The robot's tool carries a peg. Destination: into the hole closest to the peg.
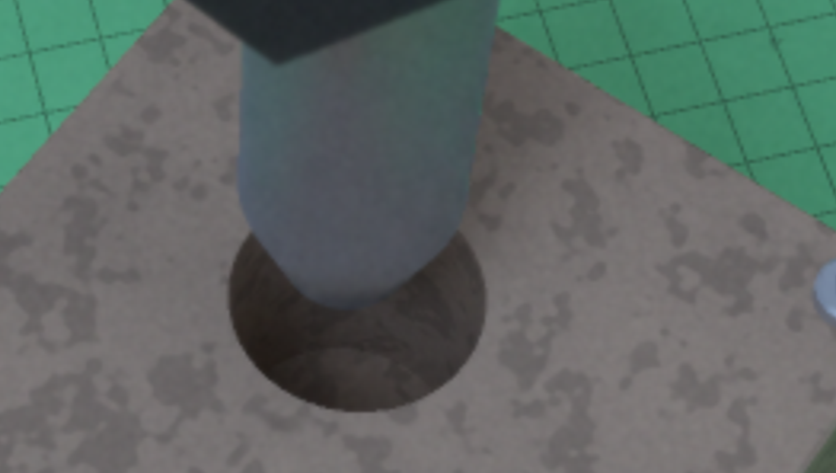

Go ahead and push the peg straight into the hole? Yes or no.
Yes. It's lined up and straight, so push it straight in.

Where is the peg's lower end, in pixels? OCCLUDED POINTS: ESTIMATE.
(346, 252)

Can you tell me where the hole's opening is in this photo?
(357, 296)

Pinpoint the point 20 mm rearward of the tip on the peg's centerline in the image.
(358, 126)

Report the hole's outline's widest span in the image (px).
259 px

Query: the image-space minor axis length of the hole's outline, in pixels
226 px

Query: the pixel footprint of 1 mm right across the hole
11.4

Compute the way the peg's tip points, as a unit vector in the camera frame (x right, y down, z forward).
[-0.02, 0.45, 0.89]

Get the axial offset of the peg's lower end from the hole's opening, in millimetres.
6.8 mm

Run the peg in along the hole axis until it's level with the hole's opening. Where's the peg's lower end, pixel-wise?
(342, 291)

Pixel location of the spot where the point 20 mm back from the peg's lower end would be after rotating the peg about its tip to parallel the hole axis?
(358, 127)
